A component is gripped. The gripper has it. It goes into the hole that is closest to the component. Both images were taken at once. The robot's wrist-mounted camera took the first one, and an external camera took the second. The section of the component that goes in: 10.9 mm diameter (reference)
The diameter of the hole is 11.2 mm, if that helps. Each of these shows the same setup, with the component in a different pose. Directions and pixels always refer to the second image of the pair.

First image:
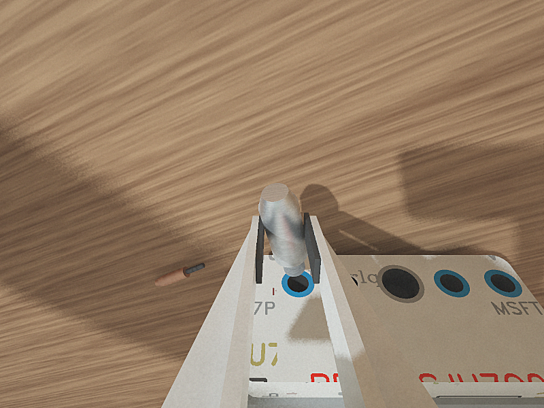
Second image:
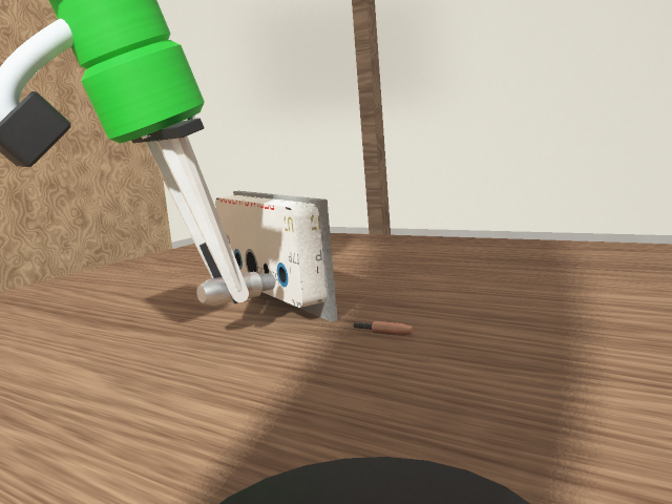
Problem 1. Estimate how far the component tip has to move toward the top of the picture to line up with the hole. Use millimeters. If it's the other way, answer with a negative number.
+2.7
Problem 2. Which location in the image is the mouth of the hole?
[282, 274]

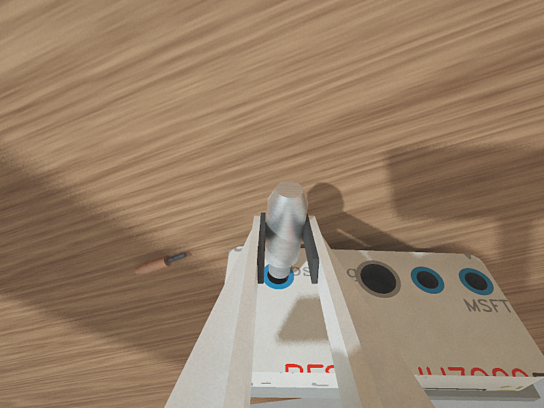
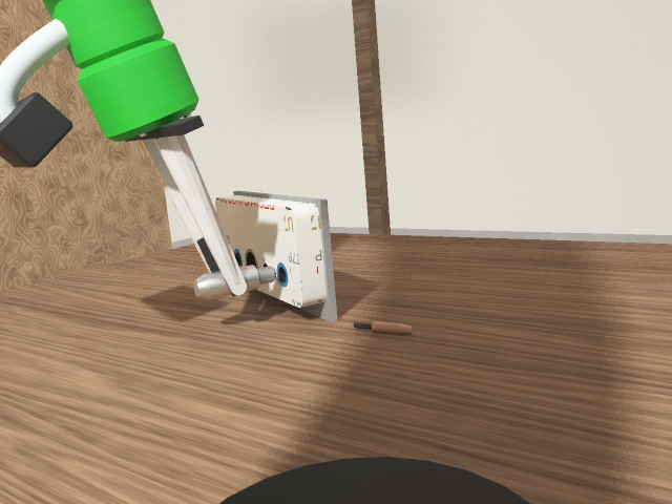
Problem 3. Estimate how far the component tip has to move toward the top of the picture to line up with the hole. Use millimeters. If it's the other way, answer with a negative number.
-2.0
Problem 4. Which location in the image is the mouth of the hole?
[282, 274]

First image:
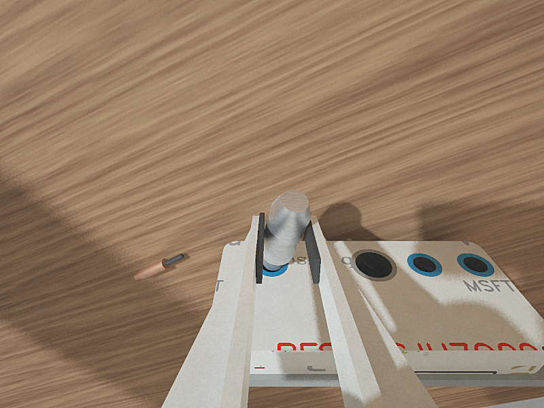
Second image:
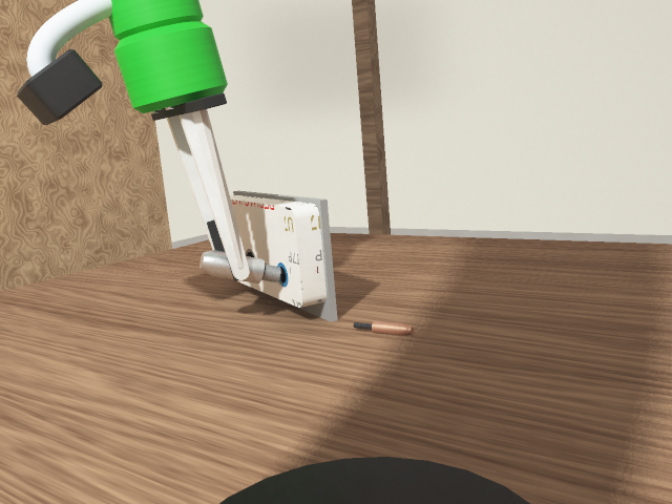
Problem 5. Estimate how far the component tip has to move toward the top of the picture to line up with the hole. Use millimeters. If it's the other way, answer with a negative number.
0.0
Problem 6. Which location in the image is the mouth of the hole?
[282, 274]
